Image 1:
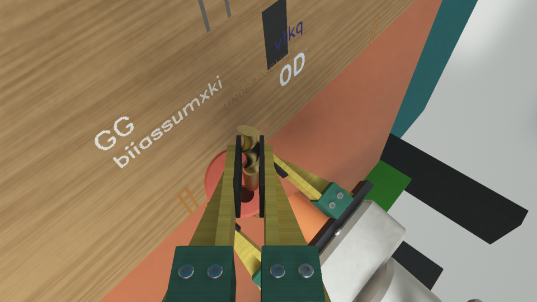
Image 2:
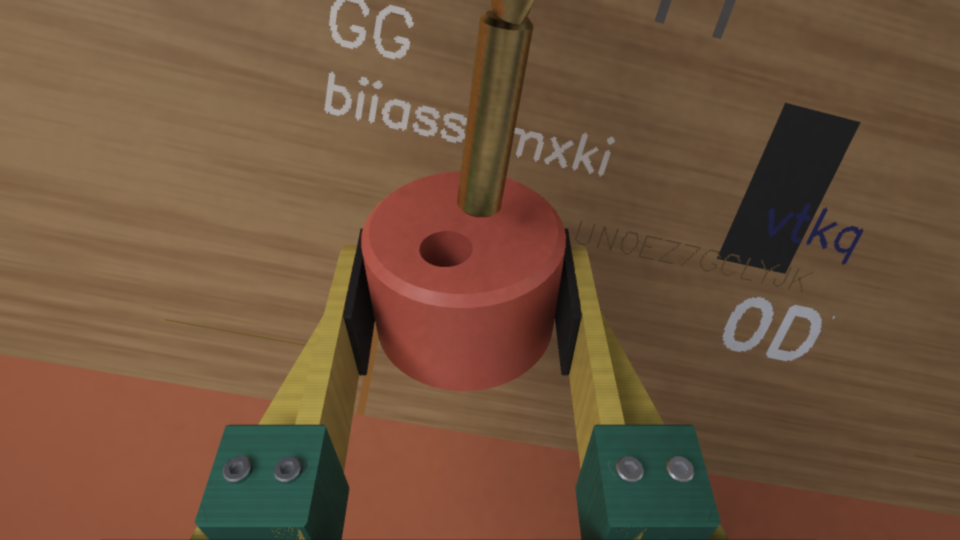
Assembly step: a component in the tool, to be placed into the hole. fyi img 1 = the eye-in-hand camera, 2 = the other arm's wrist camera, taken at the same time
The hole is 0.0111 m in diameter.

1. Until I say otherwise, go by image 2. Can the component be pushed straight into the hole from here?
No. Swing the component's tail end 7° left and 6° toward the camera, pivoting on its leading end. Shift the component 6.7 mm left. Then guide it straight in.
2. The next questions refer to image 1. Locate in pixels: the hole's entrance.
(245, 193)
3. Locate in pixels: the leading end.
(252, 184)
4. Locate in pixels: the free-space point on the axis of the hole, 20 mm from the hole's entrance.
(243, 192)
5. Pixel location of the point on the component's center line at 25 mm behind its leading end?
(251, 172)
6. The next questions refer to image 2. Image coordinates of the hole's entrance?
(446, 248)
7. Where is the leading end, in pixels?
(478, 207)
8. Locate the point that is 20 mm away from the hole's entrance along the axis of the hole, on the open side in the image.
(442, 167)
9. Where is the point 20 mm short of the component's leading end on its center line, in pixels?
(493, 110)
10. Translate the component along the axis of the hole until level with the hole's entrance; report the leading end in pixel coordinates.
(478, 248)
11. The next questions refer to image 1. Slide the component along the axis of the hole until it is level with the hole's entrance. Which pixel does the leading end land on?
(252, 185)
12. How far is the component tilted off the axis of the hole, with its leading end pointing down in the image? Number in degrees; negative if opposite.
10
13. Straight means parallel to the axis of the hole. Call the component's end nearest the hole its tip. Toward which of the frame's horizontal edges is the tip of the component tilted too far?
Toward the bottom edge
